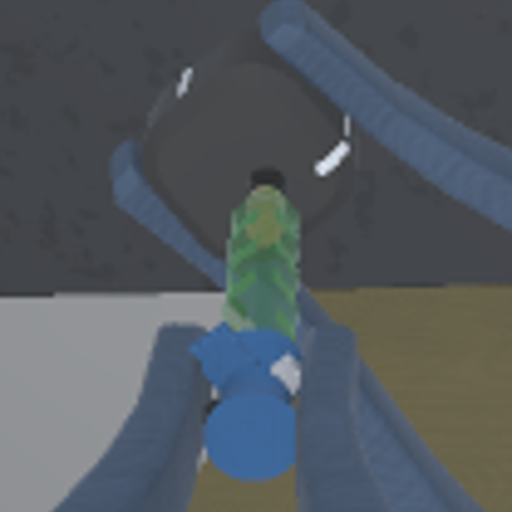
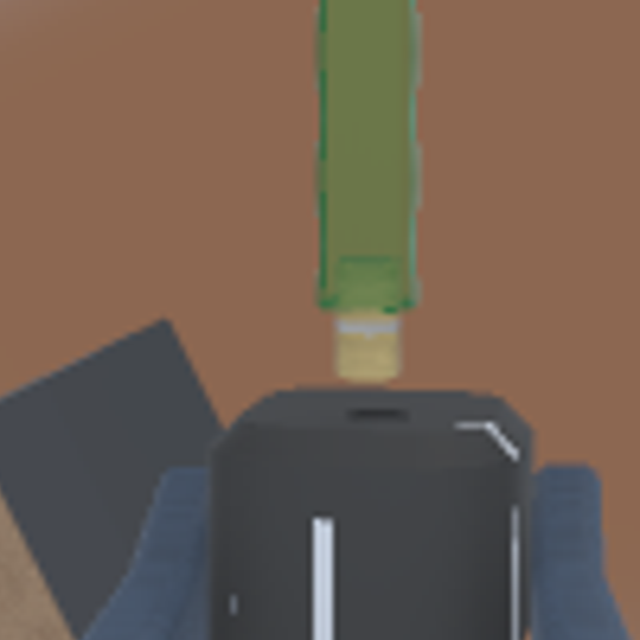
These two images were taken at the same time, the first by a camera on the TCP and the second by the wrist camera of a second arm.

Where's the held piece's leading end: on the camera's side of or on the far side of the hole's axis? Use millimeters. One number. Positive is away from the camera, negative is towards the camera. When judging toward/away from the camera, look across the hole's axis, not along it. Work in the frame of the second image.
-0.7
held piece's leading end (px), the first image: (265, 202)
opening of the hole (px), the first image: (267, 185)
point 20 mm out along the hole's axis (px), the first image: (258, 250)
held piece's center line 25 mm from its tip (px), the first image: (261, 292)
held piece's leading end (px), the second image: (367, 374)
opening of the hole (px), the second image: (378, 415)
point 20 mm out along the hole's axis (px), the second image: (379, 119)
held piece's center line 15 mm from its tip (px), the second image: (368, 152)
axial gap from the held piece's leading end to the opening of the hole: 2.9 mm
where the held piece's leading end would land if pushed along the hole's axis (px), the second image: (367, 416)
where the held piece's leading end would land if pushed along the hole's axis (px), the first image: (267, 194)
